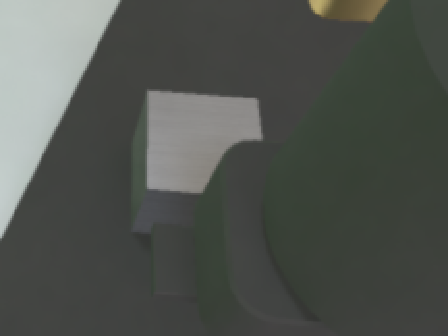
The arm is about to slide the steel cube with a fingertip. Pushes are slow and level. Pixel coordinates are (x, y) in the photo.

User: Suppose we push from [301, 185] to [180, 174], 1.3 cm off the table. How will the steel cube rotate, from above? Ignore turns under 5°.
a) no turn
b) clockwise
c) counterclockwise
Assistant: a
